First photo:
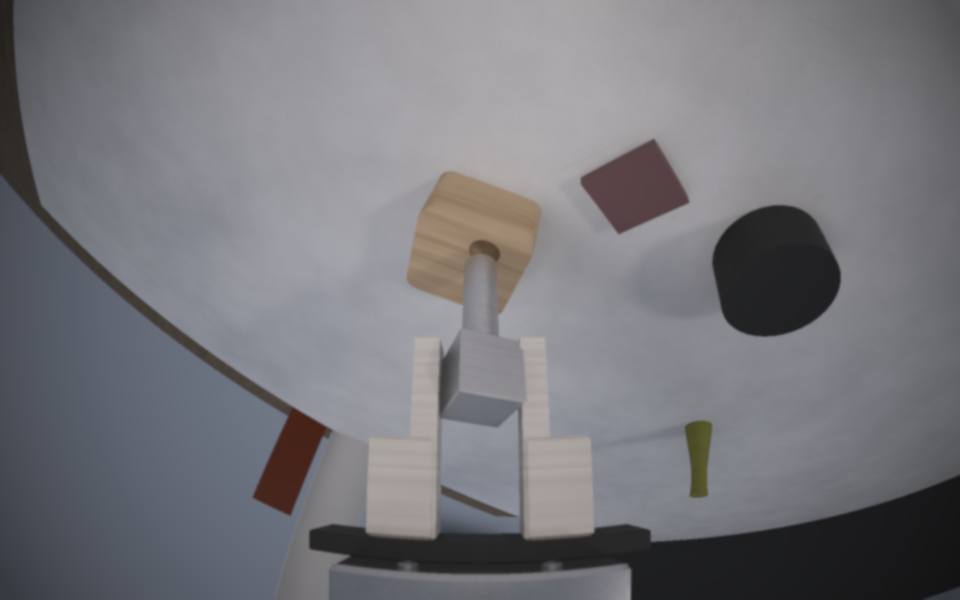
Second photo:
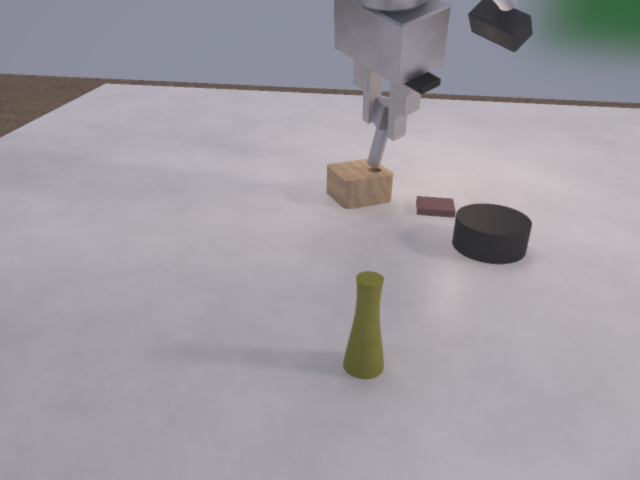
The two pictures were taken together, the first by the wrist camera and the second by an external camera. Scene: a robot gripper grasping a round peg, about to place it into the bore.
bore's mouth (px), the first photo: (484, 252)
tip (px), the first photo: (480, 265)
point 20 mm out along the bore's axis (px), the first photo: (471, 292)
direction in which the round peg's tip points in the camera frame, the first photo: [0.00, -0.75, 0.66]
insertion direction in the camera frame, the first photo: [0.23, -0.75, 0.62]
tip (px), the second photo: (373, 164)
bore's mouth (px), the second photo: (374, 169)
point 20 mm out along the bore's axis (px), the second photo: (376, 147)
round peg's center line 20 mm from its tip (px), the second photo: (379, 143)
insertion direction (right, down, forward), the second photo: [-0.02, 0.88, 0.47]
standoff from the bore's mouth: 5.5 mm
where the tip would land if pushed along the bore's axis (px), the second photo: (372, 170)
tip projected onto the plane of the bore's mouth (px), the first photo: (483, 255)
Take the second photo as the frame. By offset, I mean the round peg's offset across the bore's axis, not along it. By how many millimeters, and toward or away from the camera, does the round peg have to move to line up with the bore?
1.1 mm away from the camera.
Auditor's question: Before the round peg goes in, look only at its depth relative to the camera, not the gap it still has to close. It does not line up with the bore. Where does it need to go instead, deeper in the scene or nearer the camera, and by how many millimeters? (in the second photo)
Deeper in the scene, 1.1 mm
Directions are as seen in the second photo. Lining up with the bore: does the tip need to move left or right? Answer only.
right
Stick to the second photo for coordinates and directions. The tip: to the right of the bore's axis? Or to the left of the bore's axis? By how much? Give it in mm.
1.4 mm left
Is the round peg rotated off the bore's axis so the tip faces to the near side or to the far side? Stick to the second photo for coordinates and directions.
far side
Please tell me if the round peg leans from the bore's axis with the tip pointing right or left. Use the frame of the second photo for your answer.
left
